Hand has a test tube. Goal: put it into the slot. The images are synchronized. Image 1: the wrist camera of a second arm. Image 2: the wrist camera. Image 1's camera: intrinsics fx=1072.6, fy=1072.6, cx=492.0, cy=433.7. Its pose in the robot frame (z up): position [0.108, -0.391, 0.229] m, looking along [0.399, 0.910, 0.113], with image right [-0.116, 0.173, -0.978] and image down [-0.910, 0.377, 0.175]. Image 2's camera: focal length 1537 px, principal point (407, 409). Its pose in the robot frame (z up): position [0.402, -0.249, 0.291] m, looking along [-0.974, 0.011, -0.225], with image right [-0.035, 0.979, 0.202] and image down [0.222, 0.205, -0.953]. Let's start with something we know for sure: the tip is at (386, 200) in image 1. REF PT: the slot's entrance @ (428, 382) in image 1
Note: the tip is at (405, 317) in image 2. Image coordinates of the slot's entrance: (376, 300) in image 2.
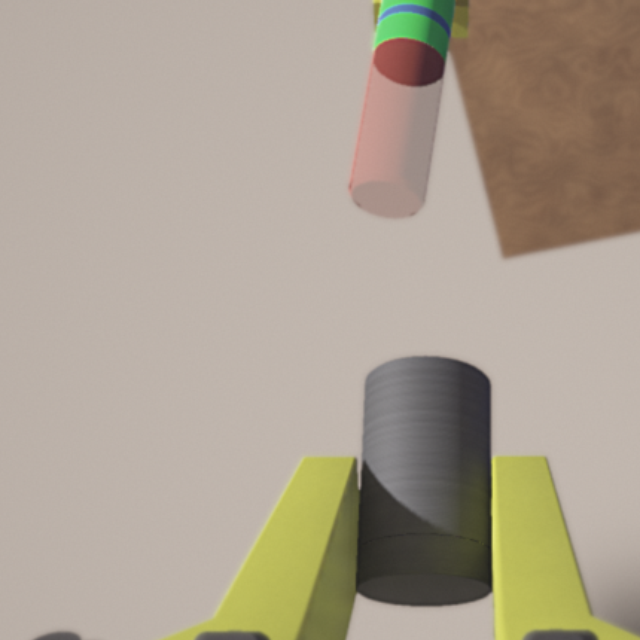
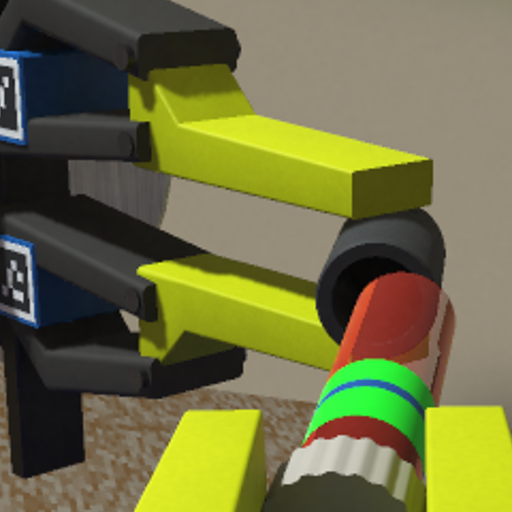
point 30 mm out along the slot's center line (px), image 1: (431, 207)
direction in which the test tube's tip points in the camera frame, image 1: [-0.11, 0.94, -0.33]
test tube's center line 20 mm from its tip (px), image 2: (385, 384)
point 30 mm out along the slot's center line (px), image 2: (358, 361)
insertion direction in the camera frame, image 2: [0.06, -0.33, 0.94]
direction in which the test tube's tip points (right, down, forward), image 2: [0.11, -0.43, 0.89]
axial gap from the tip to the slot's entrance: 36 mm
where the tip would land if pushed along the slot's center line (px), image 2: (419, 250)
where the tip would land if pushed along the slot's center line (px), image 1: (378, 400)
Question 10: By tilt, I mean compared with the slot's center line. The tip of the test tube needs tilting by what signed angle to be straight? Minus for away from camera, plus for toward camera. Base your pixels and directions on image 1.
+3°
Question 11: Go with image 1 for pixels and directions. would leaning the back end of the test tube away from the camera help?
yes
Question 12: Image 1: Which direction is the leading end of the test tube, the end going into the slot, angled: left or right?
left
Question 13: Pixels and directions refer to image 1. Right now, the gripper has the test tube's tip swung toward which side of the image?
Left
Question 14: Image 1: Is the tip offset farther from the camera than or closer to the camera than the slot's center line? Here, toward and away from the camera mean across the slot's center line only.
farther
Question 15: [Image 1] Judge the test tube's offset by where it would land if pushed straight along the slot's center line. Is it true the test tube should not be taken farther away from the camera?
Yes
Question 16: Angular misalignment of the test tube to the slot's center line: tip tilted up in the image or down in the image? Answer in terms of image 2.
up
